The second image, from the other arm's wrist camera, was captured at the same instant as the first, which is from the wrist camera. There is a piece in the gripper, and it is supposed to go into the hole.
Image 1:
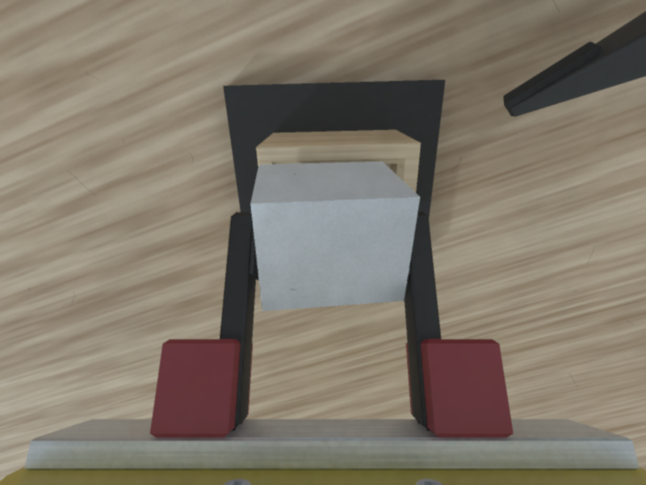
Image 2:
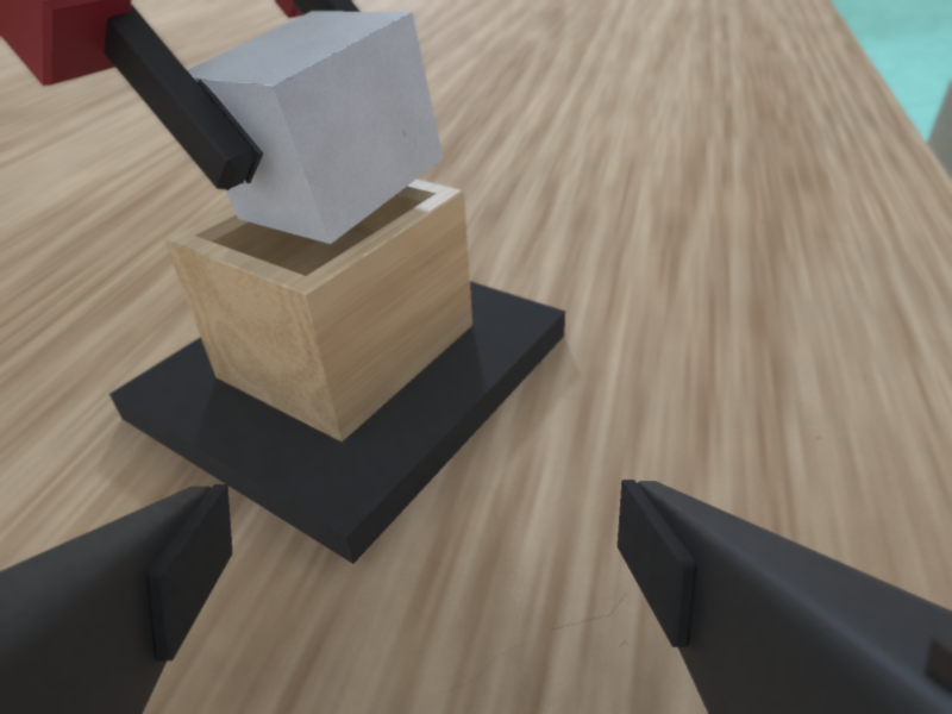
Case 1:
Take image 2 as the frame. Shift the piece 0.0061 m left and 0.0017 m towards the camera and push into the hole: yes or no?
No. Tilt the piece's rear end 7.4 deg right, pivoting on its leading end. Then make that move, and guide it straight in.

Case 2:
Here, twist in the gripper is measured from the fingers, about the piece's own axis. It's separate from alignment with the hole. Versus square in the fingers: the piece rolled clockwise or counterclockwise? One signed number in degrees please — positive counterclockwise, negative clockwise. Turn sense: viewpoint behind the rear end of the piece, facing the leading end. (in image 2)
-0.2
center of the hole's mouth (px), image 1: [338, 211]
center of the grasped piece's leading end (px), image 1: [321, 208]
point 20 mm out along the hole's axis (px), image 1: [341, 234]
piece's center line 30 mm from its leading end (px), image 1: [335, 254]
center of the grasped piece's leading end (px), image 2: [342, 188]
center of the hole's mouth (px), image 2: [319, 213]
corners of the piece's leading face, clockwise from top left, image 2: [238, 219], [352, 144], [443, 158], [330, 244]
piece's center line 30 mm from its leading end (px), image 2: [297, 51]
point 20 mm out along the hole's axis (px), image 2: [301, 126]
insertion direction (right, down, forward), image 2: [0.06, 0.79, 0.62]
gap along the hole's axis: 0.0044 m
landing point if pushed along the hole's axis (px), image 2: [345, 206]
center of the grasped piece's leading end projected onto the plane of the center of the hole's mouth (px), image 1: [321, 204]

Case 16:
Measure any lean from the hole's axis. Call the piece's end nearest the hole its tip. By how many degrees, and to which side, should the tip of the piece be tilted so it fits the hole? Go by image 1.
6.3° to the right
